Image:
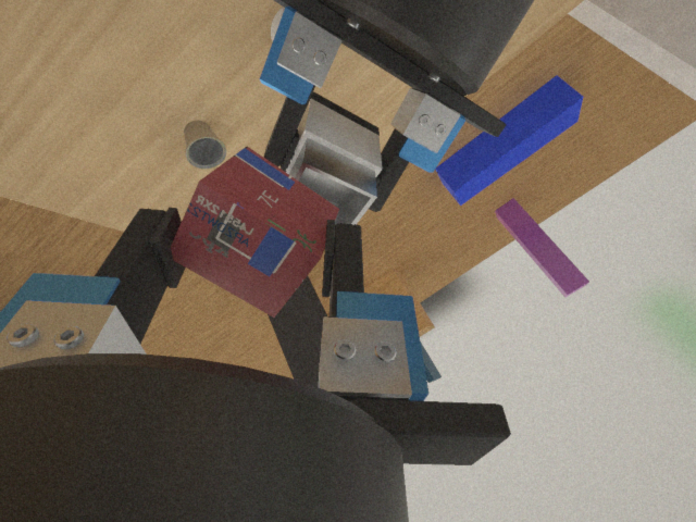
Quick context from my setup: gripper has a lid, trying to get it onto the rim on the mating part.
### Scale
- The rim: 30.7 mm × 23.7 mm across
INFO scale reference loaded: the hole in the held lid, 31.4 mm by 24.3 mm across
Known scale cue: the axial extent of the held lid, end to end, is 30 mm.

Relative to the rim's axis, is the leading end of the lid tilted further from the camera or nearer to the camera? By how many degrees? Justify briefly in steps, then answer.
Leading end at [275, 209]
20 mm back along its center line: [254, 238]
If it were straight, that would be at [265, 252]
The difference has a component of 9.8 px nearer to the camera
At about 2.36 px/mm, that's 9.8 / 2.36 = 4.2 mm
Its rear end leans asin(4.2 / 20) = 12° that way, so its leading end points further from the camera
Answer: 12° further
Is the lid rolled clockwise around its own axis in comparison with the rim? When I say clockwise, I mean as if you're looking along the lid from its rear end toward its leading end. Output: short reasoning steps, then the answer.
Across its leading end, its midline runs from [230, 179] to [318, 236]
Matched to the rim, that would run from [229, 182] to [320, 234]
So it's rolled about 4° clockwise
Answer: Yes
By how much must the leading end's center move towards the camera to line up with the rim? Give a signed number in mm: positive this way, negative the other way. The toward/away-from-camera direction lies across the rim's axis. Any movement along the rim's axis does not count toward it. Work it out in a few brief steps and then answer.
Leading end at [275, 209], rim at [327, 202]
Gap along the axis ≈ 16.4 mm
Pushed straight on, it lands at [282, 180]
Its miss has a component of 13.9 px nearer to the camera
Scale that way ≈ 2.14 px/mm
Offset = 13.9 / 2.14 = 6.5 mm
Answer: -6.5
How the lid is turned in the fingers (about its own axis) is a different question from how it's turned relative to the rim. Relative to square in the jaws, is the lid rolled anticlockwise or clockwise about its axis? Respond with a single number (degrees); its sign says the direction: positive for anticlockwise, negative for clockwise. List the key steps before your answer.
Across its leading end, its midline runs from [230, 179] to [318, 236]
Square in the fingers, that would run from [226, 201] to [325, 216]
So it's rolled about 28° clockwise
Answer: -28
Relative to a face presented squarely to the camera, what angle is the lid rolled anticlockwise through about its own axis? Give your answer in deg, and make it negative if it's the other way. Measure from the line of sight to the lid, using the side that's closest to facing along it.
3
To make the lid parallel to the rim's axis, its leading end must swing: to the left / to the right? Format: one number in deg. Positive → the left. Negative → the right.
10
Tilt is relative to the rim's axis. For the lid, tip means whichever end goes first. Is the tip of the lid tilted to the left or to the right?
The tip is tilted to the right.
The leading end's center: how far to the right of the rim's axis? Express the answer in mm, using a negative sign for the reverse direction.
-17.6
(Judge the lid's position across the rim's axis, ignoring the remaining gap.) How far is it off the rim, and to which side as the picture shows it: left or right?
17.6 mm to the left
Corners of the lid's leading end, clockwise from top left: [247, 145], [339, 208], [299, 261], [215, 209]
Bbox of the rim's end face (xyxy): [278, 162, 377, 236]
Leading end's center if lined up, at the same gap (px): [324, 231]
